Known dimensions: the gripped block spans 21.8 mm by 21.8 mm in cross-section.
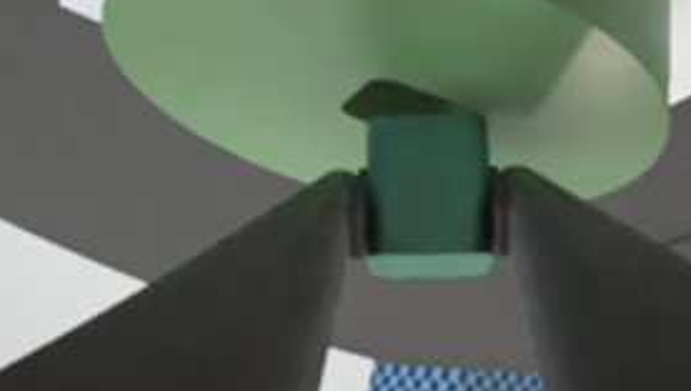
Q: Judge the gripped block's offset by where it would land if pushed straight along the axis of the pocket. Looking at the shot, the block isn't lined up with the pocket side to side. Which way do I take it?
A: Left
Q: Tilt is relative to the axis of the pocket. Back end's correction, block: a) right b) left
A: b
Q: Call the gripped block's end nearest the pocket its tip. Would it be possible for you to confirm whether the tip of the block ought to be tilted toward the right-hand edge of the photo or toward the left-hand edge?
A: It ought to be tilted toward the right-hand edge.
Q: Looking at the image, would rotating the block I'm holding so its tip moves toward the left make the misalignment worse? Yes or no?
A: Yes
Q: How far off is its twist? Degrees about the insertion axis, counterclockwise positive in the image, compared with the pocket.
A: +27.0
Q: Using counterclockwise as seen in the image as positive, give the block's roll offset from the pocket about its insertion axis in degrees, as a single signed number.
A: 27.0
